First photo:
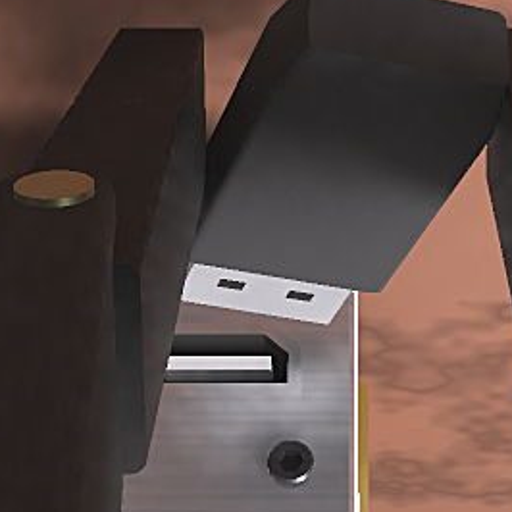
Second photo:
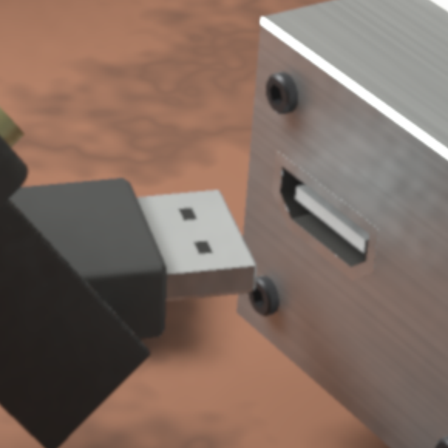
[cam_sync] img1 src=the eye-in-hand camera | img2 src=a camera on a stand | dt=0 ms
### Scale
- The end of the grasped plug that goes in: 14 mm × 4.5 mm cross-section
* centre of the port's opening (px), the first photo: (208, 358)
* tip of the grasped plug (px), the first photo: (252, 291)
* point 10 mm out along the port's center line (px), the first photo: (201, 306)
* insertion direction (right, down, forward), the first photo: [0.00, 0.57, 0.82]
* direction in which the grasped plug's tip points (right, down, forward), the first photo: [-0.33, 0.56, 0.76]
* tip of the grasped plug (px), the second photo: (237, 246)
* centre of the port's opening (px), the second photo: (322, 221)
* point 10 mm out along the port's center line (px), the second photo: (236, 245)
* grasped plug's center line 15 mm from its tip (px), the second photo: (85, 261)
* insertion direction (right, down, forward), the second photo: [0.86, -0.22, 0.45]
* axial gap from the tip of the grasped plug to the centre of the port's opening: 6.8 mm
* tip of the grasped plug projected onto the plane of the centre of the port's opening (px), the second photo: (295, 229)
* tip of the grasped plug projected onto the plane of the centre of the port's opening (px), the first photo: (255, 326)

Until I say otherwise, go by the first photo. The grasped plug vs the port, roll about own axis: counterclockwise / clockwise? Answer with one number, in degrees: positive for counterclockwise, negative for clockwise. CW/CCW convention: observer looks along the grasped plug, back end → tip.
0

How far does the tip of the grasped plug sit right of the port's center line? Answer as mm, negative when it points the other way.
+4.5

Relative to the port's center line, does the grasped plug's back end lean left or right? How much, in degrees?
right, 19°

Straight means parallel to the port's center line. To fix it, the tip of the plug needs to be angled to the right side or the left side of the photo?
It needs to be angled to the right side.

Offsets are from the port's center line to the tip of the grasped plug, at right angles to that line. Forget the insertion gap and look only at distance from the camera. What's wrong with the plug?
Too far from the camera.

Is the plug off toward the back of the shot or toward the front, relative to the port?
Toward the back

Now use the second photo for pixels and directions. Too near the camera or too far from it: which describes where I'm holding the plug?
Too far from it.
